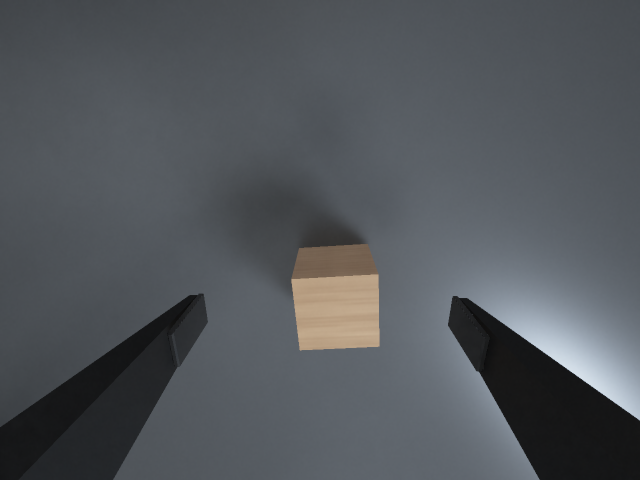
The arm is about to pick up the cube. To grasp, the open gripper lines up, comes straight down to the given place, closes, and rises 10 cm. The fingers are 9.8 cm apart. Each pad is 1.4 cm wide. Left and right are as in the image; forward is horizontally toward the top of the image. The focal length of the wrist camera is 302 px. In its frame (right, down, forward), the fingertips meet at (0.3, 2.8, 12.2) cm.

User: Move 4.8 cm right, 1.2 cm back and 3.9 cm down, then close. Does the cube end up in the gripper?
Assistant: No
